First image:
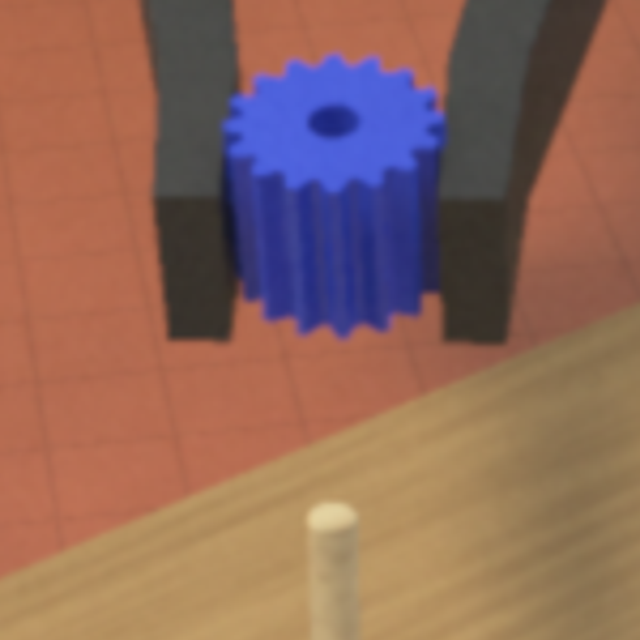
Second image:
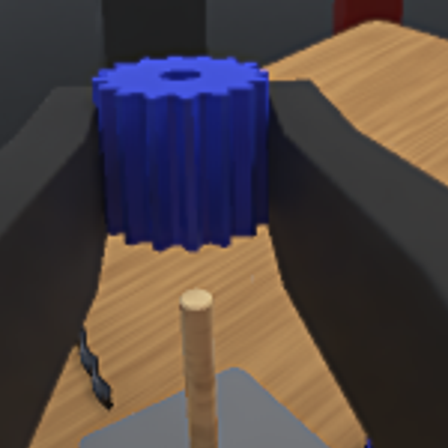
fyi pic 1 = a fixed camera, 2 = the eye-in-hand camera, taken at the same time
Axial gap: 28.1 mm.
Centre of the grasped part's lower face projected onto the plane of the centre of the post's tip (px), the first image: (347, 456)
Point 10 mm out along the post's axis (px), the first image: (329, 448)
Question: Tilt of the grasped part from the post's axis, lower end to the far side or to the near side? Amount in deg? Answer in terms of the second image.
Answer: Near side, 11°
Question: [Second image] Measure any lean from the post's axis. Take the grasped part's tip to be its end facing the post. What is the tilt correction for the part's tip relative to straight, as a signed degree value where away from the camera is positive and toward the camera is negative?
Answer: +11°
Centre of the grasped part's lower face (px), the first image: (342, 268)
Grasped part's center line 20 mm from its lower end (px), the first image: (334, 142)
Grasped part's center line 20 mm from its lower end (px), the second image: (181, 95)
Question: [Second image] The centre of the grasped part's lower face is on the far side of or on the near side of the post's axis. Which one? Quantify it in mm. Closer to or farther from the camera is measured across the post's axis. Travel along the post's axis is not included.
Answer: Near side, 14 mm
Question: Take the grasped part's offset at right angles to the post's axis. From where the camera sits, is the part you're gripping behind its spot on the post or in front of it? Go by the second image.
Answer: In front
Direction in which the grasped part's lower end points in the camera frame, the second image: [0.02, 0.97, 0.23]
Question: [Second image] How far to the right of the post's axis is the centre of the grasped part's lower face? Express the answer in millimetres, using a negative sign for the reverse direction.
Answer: -1
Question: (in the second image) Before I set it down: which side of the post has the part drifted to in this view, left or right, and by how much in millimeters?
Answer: Left, 1 millimeter
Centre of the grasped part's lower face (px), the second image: (185, 216)
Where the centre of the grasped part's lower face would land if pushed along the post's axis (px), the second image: (192, 345)
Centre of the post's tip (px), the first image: (332, 514)
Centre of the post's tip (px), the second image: (195, 297)
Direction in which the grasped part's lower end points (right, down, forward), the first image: [0.05, 0.70, 0.71]
